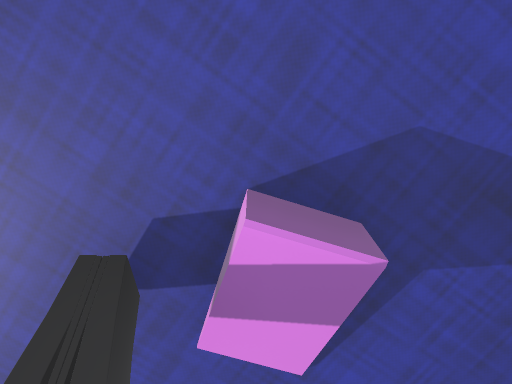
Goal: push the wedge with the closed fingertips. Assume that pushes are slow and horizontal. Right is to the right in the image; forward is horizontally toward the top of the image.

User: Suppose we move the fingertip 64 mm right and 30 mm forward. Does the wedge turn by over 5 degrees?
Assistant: Yes.

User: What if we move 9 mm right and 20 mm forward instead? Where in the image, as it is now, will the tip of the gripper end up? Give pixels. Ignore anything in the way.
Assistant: [133, 216]
